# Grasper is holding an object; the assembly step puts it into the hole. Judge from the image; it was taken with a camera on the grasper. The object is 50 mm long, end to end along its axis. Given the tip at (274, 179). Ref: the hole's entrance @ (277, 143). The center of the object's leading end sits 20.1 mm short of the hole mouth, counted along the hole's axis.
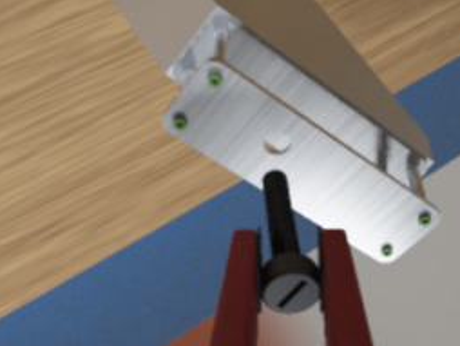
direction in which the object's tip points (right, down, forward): [-0.11, -0.62, 0.78]
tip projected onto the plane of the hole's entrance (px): (275, 142)
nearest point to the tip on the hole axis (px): (276, 181)
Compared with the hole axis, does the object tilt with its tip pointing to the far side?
yes
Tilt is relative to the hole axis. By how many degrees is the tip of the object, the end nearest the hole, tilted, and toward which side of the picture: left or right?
5° to the left
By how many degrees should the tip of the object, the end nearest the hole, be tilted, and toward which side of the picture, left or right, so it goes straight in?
5° to the right
